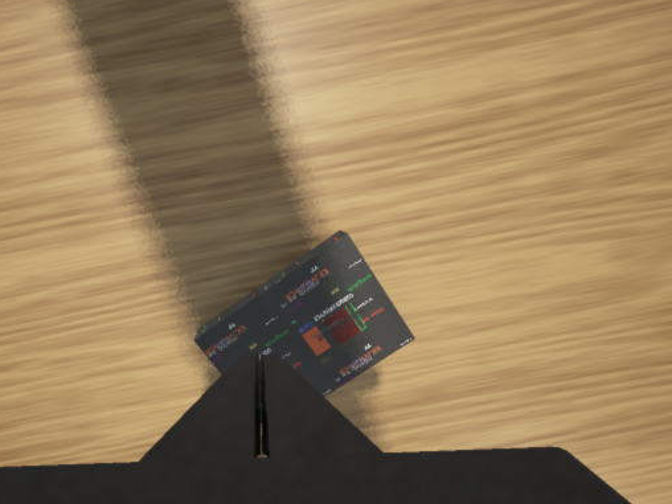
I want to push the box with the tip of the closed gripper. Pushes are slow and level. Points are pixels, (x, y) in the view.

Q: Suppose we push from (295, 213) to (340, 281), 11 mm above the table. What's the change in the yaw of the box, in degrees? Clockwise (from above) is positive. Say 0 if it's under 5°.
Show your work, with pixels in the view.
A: In the view, it goes mostly down.
The center of mass is at (303, 333).
The push's line passes right of the center of mass.
Pushing down, right of the center of mass, turns it clockwise.
Answer: 23
